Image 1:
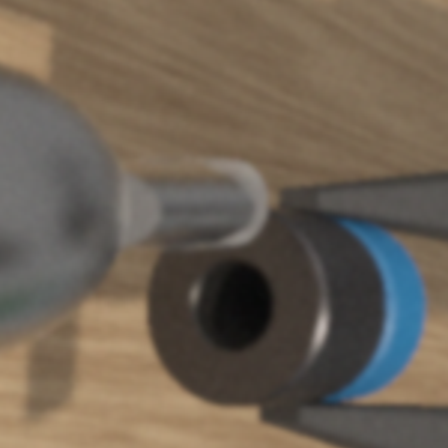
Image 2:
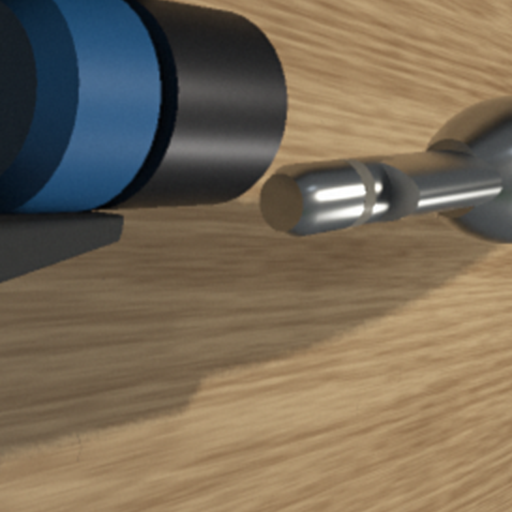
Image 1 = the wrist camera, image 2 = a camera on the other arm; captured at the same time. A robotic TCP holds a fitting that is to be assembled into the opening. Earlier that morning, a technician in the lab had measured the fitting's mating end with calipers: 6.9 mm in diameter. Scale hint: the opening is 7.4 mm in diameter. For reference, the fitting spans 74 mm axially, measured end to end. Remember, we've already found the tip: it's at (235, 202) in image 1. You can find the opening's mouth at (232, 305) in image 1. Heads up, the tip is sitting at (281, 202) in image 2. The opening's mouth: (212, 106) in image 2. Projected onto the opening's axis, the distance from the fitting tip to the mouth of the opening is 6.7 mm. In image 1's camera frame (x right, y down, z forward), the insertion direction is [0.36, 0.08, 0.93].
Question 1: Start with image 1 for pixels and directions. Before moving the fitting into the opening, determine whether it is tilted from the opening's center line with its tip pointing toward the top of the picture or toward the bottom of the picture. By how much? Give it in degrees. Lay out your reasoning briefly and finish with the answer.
Tip at (235, 202)
30 mm back along its center line: (41, 206)
If it were straight, that would be at (19, 169)
The difference has a component of 35.1 px toward the bottom of the picture
At about 15.37 px/mm, that's 35.1 / 15.37 = 2.3 mm
Its back end leans asin(2.3 / 30) = 4° that way, so its tip points toward the top of the picture
Final answer: 4 deg up
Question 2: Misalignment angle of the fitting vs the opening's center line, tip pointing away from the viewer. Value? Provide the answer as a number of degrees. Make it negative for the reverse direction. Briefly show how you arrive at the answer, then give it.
Tip at (235, 202)
30 mm back along its center line: (41, 206)
If it were straight, that would be at (19, 169)
The difference has a component of 25.2 px toward the viewer
At about 12.99 px/mm, that's 25.2 / 12.99 = 1.9 mm
Its back end leans asin(1.9 / 30) = 4° that way, so its tip points away from the viewer
Final answer: 4
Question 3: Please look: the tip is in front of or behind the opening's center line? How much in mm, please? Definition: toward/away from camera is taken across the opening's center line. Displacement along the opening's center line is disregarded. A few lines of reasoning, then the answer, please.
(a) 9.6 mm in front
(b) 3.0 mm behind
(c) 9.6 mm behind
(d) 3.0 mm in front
Image 1: tip at (235, 202), opening at (232, 305)
Image 2: tip at (281, 202), opening at (212, 106)
Let g be the gap along the axis, d the offset away from image 1's camera, and s the offset downward in image 1
s ≈ -8.5 mm
In image 1 it looks 0.1 mm out along the axis: 0.47 g + 0.88 d + 0.05 s = 0.1
In image 2 it looks 6.7 mm out along the axis: 0.68 g - 0.73 d = 6.7
Solving: g = 6.7 mm, d = -3.0 mm
Final answer: d
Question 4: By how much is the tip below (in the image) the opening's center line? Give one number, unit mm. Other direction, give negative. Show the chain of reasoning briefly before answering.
Tip at (235, 202), opening at (232, 305)
Gap along the axis ≈ 6.7 mm
Pushed straight in, it lands at (273, 208)
Its miss has a component of 100.5 px toward the top of the picture
Scale that way ≈ 11.87 px/mm
Offset = 100.5 / 11.87 = 8.5 mm
Final answer: -8.5
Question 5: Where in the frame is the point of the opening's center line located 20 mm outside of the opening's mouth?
(105, 299)
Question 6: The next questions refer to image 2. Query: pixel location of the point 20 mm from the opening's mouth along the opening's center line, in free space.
(347, 115)
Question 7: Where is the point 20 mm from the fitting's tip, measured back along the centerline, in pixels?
(411, 183)
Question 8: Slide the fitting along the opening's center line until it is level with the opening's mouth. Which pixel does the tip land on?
(230, 204)
